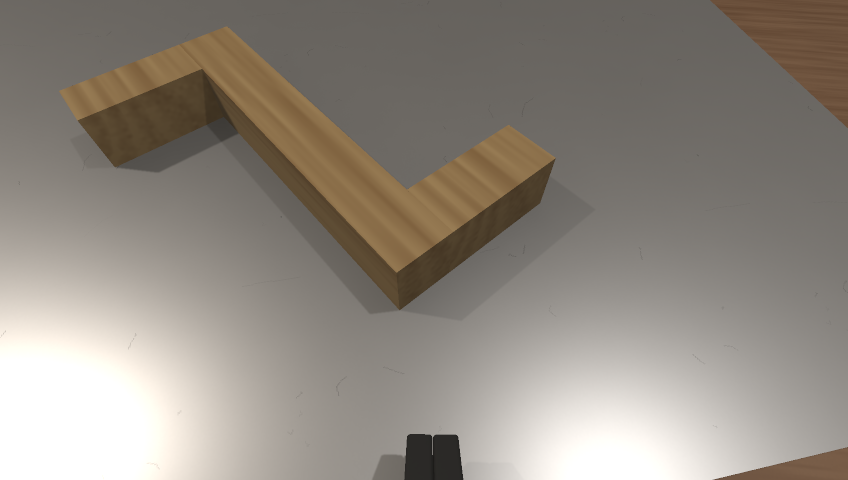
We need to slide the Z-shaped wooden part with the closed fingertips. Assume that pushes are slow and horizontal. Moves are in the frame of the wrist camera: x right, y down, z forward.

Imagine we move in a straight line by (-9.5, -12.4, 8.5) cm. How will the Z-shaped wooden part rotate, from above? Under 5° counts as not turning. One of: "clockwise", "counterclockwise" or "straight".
straight

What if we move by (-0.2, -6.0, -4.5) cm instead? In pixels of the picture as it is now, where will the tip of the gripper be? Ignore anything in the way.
(426, 245)

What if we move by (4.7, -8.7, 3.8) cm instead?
(565, 166)
